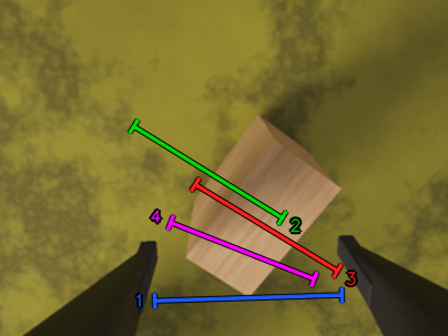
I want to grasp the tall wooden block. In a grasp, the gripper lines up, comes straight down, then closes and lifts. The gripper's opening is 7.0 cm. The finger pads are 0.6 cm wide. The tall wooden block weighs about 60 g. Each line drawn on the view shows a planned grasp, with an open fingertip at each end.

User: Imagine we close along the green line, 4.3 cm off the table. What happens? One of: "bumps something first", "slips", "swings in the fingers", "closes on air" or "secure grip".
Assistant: bumps something first
